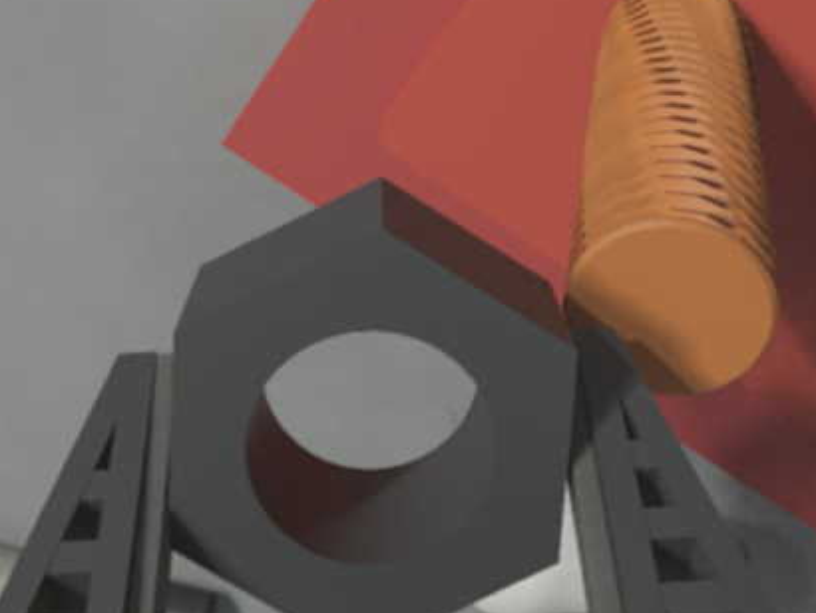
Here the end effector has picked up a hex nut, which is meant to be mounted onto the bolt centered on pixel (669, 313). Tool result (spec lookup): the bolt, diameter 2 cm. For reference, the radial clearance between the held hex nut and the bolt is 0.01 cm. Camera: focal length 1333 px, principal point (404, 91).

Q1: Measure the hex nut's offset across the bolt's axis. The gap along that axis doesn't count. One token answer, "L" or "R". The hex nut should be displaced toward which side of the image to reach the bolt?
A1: R

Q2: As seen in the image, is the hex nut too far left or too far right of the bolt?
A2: Too far left

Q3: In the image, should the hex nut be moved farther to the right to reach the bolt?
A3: Yes

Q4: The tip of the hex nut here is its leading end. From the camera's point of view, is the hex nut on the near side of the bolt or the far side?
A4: The far side.

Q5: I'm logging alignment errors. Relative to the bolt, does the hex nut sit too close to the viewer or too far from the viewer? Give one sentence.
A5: It sits too far from the viewer.

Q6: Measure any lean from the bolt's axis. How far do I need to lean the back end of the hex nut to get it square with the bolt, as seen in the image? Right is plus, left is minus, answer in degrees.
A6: -10°

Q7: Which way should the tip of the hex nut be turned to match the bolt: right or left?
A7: Right

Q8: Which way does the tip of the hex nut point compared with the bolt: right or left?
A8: Left

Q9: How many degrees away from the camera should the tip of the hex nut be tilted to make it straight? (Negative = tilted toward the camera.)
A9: -16°
